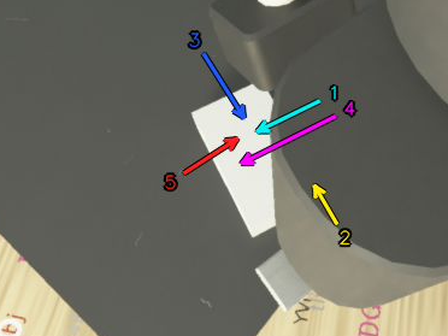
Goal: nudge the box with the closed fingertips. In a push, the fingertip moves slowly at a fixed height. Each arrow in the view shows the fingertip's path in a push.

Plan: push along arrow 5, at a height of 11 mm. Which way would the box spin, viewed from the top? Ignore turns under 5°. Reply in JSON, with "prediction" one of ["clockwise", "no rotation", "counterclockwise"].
{"prediction": "clockwise"}
